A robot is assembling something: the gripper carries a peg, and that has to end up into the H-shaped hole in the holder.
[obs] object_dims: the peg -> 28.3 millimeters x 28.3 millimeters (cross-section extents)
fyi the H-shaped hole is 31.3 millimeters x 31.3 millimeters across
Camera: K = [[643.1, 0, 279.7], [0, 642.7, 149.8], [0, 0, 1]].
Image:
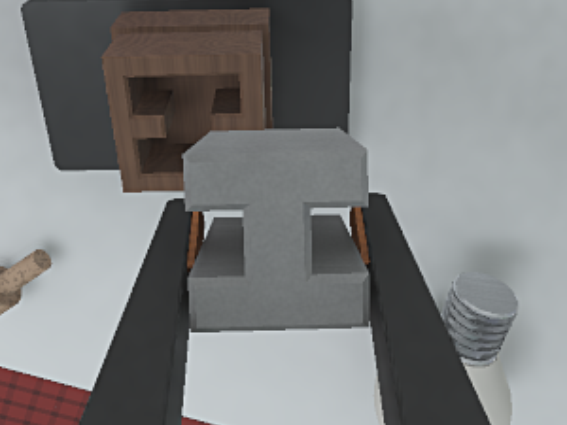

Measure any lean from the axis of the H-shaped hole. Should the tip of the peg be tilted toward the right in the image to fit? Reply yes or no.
no
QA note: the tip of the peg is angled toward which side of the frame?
Right
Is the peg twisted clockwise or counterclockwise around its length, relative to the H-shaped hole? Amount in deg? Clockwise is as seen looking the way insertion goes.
0 deg
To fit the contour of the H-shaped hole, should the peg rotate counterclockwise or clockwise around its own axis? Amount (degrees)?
0 deg
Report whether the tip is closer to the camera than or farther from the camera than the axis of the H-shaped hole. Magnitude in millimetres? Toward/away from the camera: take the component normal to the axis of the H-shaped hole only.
Closer, 10.0 mm
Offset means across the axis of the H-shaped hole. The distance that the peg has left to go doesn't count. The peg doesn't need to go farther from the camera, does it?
Yes, it does.
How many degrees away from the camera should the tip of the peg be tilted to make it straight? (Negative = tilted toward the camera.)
-22°
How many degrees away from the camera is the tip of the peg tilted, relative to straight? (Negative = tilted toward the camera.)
22°
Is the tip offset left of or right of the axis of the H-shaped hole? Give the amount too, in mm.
Right, 24.4 mm
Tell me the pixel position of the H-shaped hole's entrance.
(187, 127)
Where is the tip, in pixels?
(276, 191)
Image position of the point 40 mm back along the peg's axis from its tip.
(277, 234)
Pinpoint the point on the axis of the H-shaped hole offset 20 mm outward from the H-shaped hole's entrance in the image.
(178, 161)
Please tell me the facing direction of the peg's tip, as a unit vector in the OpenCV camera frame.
[-0.01, -0.11, 0.99]
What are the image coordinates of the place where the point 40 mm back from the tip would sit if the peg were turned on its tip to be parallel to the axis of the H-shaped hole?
(276, 316)
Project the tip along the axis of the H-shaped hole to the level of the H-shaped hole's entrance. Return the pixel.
(276, 109)
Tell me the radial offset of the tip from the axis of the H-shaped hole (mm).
26.4 mm
